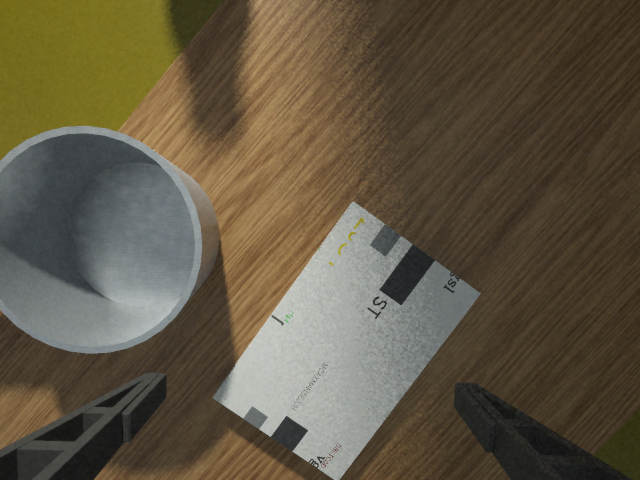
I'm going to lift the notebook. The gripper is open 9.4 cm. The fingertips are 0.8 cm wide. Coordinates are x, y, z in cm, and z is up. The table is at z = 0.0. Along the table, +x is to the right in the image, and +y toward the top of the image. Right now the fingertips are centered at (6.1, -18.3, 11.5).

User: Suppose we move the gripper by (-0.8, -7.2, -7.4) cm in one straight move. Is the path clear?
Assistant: Yes.
